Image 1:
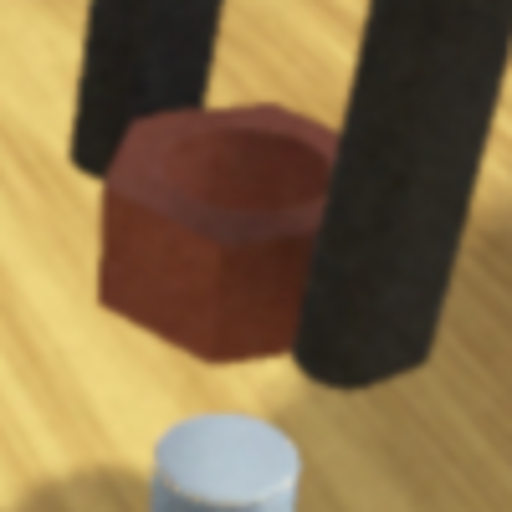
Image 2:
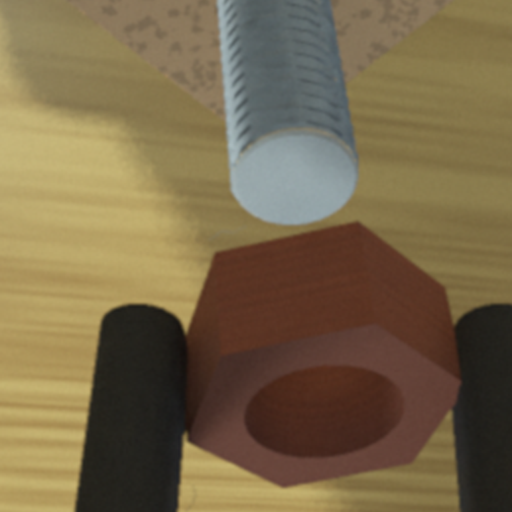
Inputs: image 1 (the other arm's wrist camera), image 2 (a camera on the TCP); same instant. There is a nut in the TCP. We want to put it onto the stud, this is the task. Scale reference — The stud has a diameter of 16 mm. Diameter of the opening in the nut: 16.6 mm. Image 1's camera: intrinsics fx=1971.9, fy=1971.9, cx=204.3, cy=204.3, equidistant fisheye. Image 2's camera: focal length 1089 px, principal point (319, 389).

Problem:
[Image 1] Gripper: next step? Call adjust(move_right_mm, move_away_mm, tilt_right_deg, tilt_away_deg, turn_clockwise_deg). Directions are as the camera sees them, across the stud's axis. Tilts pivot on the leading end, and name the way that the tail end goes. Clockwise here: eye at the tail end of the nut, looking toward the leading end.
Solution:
adjust(0.1, 0.1, 0, 0, 0)
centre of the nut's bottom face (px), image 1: (239, 288)
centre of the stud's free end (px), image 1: (226, 454)
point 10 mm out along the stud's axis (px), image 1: (232, 377)
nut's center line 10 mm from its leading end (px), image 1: (246, 201)
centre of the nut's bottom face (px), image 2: (311, 313)
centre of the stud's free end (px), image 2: (295, 181)
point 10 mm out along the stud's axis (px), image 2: (303, 241)
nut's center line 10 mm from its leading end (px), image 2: (321, 386)
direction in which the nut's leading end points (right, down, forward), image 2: [-0.10, -0.81, 0.58]
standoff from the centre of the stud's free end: 20.9 mm
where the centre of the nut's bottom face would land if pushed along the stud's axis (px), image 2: (295, 181)
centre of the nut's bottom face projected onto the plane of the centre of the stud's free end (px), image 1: (225, 454)
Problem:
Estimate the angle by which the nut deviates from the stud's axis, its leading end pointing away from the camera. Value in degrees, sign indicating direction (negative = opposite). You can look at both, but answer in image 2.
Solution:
0.0
